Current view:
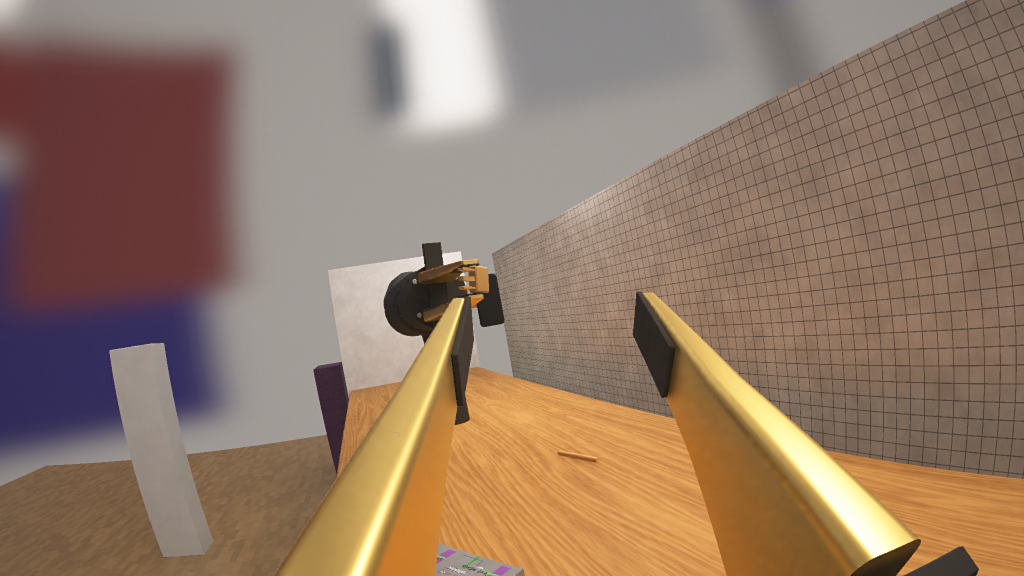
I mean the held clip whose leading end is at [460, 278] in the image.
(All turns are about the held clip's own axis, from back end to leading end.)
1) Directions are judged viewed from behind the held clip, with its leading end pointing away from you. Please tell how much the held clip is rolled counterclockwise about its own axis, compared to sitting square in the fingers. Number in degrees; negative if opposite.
6
